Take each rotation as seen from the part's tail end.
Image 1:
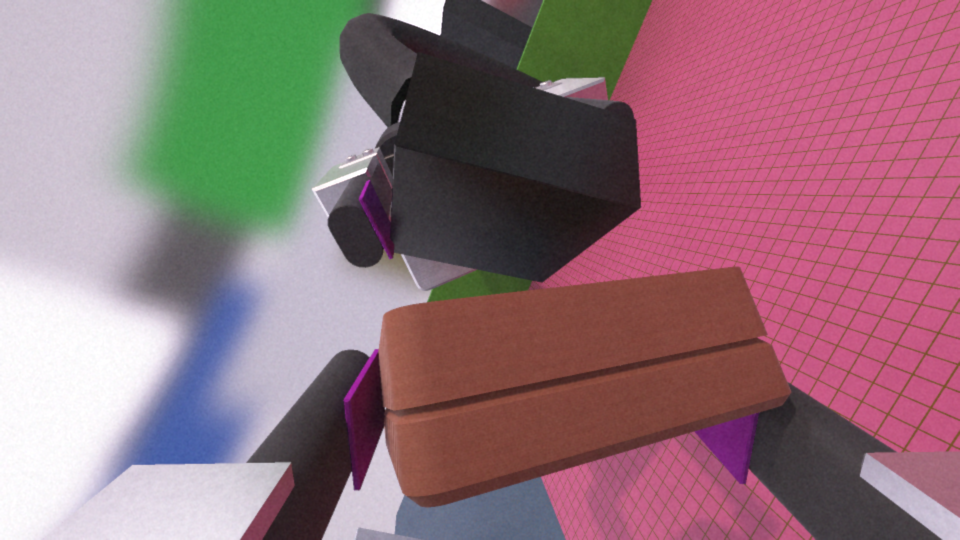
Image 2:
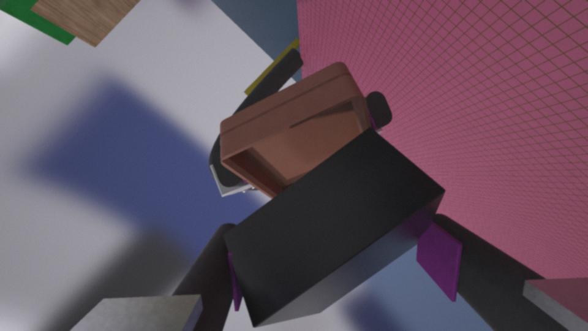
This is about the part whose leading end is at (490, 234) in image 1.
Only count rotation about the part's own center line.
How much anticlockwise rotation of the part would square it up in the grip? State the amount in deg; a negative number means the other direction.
-22.9
